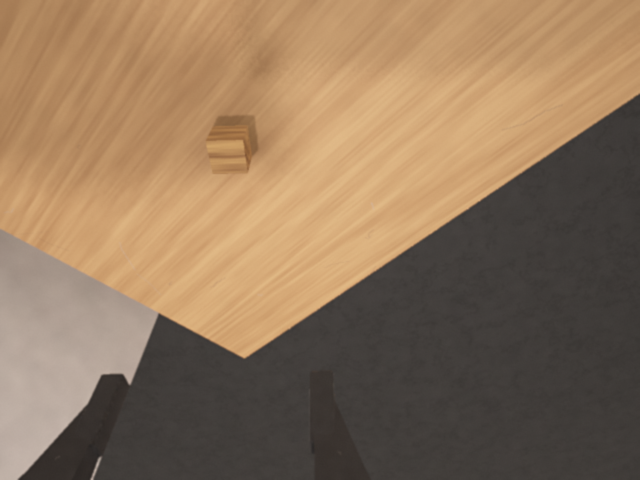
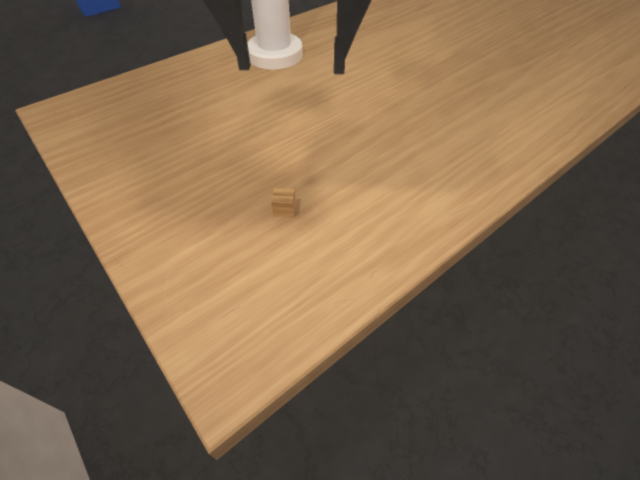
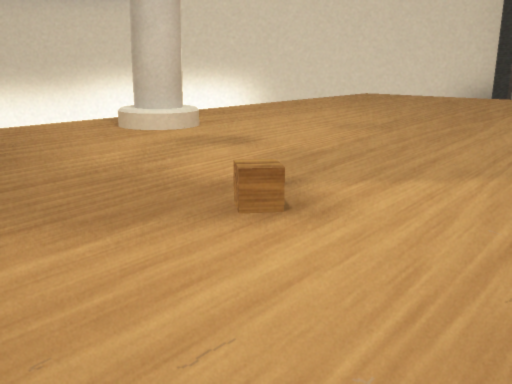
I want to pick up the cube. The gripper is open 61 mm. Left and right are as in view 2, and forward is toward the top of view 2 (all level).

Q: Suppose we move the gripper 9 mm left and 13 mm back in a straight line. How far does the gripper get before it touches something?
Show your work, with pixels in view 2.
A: Path of the gripper's tip: [291, 69] to [278, 79]
Height above the table: 162 mm to 162 mm
Nothing is in the way.
Answer: All the way
